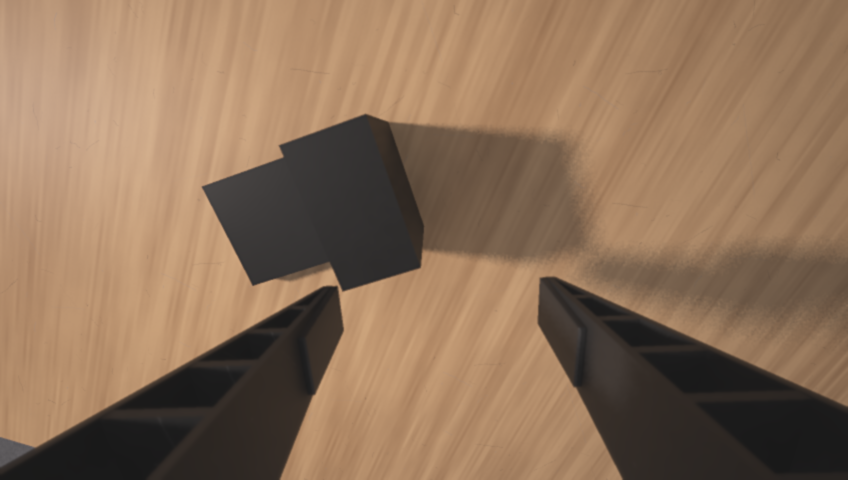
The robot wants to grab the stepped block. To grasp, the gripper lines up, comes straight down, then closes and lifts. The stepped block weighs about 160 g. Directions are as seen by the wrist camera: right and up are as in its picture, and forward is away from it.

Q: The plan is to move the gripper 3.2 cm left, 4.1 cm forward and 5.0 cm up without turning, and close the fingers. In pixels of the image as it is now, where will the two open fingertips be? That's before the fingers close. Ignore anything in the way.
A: (294, 182) and (439, 175)

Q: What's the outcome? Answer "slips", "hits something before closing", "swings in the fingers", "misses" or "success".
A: success

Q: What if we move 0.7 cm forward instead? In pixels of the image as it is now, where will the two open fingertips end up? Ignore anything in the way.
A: (346, 304) and (531, 297)

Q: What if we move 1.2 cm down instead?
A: (341, 343) and (538, 336)
